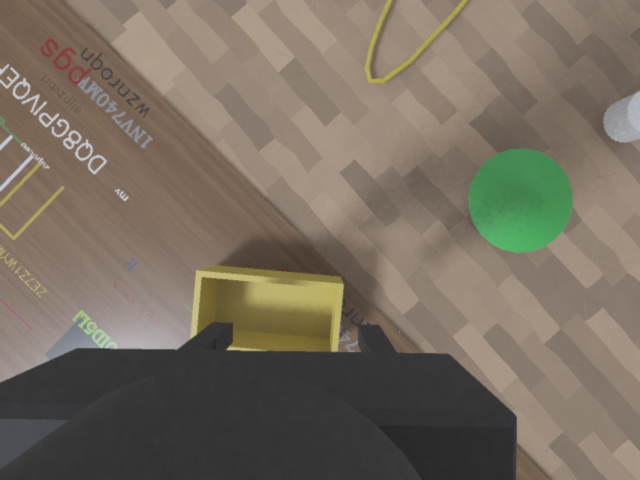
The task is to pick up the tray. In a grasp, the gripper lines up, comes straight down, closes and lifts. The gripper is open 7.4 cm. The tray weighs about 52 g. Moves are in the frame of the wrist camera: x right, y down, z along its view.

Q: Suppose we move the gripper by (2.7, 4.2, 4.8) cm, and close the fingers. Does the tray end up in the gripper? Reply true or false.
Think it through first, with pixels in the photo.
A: Open fingertips: (287, 367) and (384, 368)
Their height above the table: 1.8 cm
Way in: clear.
Between the pads: nothing. They close 0.7 cm to the side of it.
Answer: false

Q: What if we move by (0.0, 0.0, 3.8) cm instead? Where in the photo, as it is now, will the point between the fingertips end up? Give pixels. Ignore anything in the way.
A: (300, 316)
